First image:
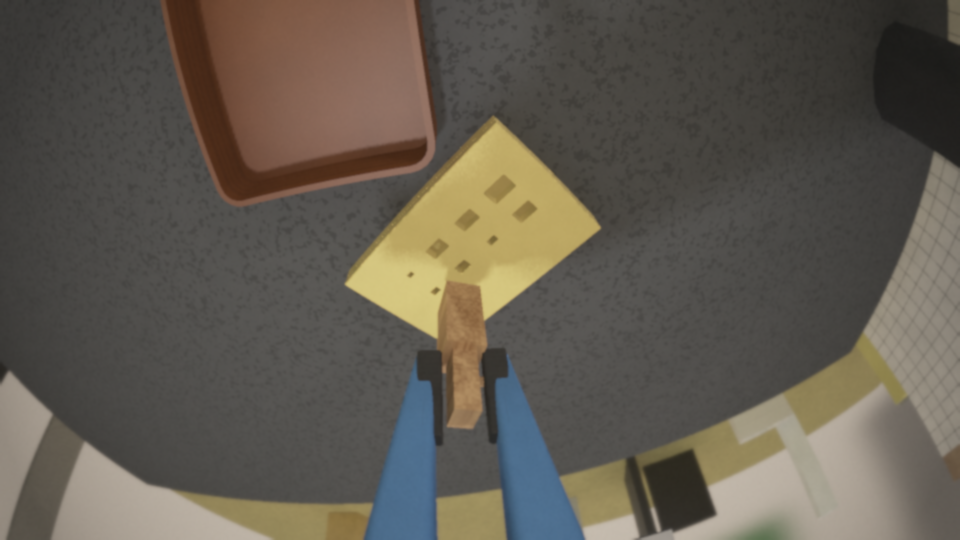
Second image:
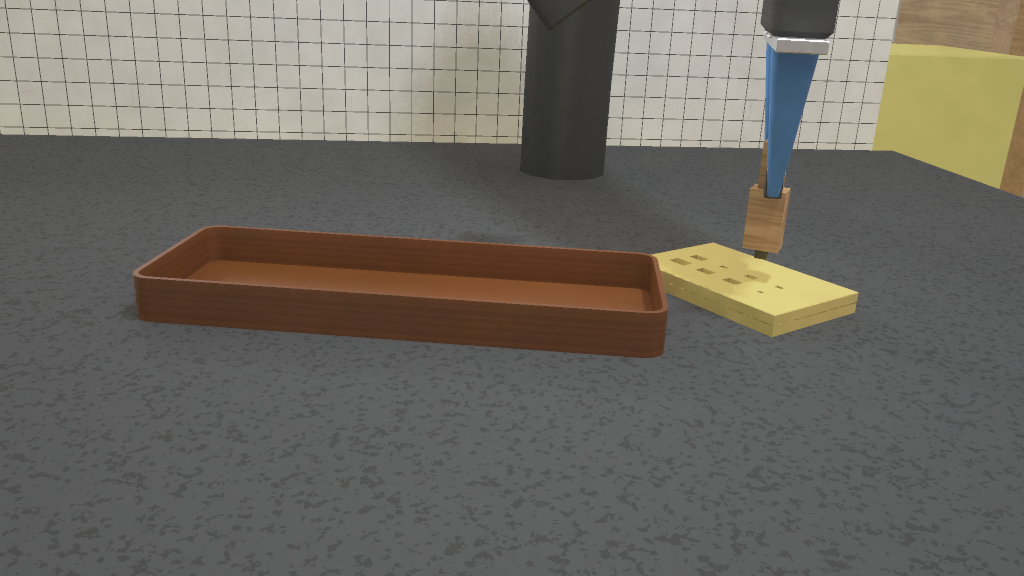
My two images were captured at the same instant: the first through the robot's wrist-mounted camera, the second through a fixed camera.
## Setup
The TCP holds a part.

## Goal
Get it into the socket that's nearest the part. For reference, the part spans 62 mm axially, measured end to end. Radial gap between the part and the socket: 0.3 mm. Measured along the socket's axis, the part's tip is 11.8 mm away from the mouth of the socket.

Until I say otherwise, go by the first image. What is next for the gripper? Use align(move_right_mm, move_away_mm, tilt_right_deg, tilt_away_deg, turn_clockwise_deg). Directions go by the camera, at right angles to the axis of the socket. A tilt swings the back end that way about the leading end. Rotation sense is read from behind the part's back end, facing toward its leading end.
align(2.5, -3.3, 0, 0, 29)
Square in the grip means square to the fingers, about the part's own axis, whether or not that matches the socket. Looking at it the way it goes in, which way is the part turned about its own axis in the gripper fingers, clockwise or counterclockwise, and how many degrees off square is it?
14° clockwise
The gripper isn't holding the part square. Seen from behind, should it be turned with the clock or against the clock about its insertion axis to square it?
It should be turned against the clock.
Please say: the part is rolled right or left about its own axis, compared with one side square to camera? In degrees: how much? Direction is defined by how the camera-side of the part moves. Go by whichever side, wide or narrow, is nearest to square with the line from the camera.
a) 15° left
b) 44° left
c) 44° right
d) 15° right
d
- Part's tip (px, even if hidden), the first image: [458, 289]
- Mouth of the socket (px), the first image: [462, 266]
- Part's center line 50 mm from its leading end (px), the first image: [462, 387]
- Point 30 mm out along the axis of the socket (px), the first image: [465, 313]
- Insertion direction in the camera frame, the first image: [-0.07, -0.61, 0.79]
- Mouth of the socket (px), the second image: [750, 276]
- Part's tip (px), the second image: [760, 258]
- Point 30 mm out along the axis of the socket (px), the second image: [758, 223]
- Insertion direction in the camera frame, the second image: [-0.04, 0.94, 0.34]
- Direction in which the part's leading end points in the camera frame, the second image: [-0.04, 0.94, 0.34]
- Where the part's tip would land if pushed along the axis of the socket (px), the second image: [757, 278]
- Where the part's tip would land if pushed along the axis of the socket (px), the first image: [457, 272]
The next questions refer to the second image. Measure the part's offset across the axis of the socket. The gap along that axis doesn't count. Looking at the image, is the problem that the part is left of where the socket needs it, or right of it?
It's right of it.
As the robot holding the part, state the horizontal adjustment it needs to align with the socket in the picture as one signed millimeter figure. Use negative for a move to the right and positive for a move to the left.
+3.6 mm
